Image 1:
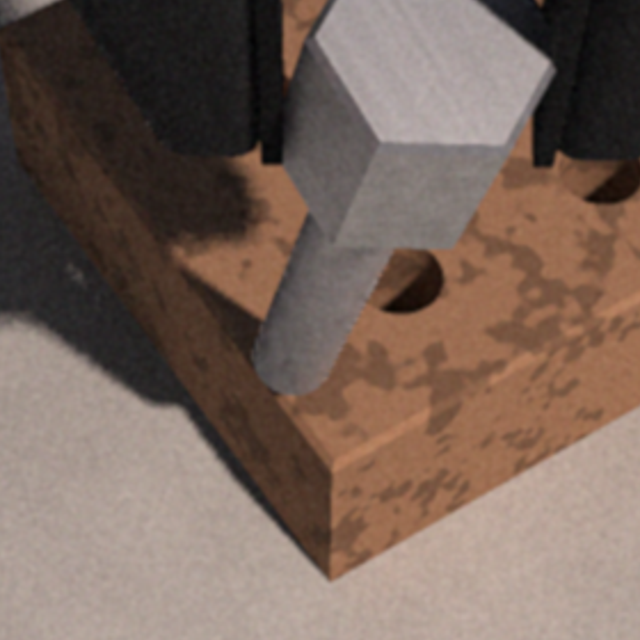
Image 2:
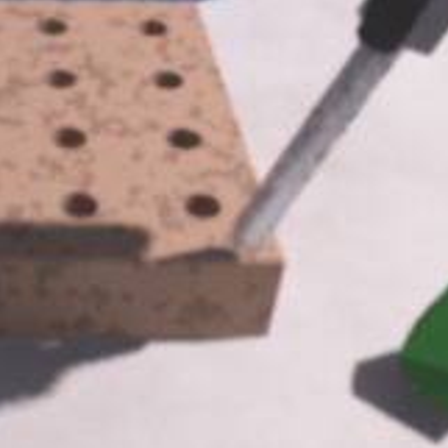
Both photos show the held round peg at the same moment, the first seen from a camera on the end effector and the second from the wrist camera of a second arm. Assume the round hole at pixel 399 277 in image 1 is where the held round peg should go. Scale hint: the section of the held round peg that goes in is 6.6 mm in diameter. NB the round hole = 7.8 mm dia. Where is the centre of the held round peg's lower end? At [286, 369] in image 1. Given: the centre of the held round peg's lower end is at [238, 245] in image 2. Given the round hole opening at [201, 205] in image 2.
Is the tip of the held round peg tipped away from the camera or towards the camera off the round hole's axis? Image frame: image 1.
away

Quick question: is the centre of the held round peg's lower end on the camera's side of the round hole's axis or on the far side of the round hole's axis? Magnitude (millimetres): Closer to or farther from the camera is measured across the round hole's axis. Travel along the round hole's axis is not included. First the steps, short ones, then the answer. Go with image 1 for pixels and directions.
Image 1: tip at [286, 369], round hole at [399, 277]
Image 2: tip at [238, 245], round hole at [201, 205]
Let g be the gap along the axis, d the offset away from image 1's camera, and s the offset to the right in image 1
s ≈ -9.5 mm
In image 1 it looks -8.2 mm out along the axis: 0.58 g + 0.81 d + 0.03 s = -8.2
In image 2 it looks 7.9 mm across the axis (right is positive): -0.95 d + 0.31 s = 7.9
Solving: g = 2.3 mm, d = -11.4 mm
So: camera's side, 11.4 mm

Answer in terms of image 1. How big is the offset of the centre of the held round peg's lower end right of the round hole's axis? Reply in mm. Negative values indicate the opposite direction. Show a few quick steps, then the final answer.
Tip at [286, 369], round hole at [399, 277]
Gap along the axis ≈ 2.3 mm
Pushed straight in, it lands at [286, 384]
Its miss has a component of 110.4 px left
Scale that way ≈ 11.64 px/mm
Offset = 110.4 / 11.64 = 9.5 mm
So: -9.5
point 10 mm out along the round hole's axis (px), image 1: [404, 207]
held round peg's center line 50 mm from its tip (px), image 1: [384, 157]
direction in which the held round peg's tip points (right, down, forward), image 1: [-0.16, 0.18, 0.97]
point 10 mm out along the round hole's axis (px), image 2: [209, 164]
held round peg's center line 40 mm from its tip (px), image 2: [356, 81]
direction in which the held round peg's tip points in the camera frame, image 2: [-0.36, 0.72, 0.60]
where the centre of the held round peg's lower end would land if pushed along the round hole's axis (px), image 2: [236, 255]
